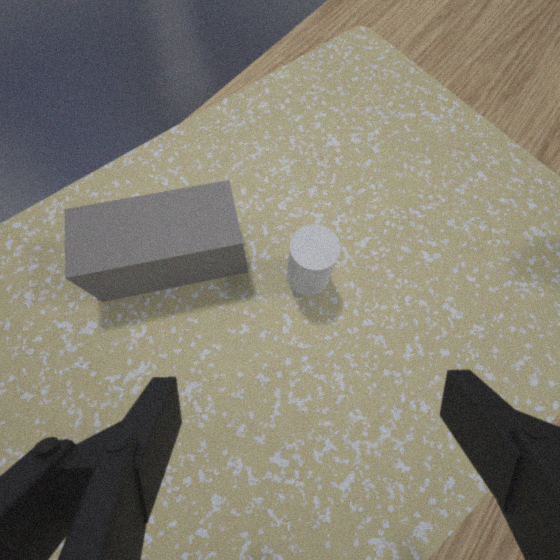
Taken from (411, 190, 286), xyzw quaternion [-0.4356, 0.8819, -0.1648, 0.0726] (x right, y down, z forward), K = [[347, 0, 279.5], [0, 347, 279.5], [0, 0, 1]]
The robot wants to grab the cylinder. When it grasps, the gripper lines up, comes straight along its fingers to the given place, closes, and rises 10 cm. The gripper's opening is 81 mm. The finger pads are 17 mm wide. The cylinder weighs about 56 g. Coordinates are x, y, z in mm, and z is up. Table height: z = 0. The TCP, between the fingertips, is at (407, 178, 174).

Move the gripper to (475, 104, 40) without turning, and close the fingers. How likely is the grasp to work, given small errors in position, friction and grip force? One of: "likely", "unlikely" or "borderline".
likely

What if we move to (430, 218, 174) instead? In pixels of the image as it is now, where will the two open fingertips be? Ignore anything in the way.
(21, 422) and (294, 415)

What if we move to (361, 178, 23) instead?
(273, 464) and (392, 461)

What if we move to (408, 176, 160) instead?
(193, 397) and (427, 390)
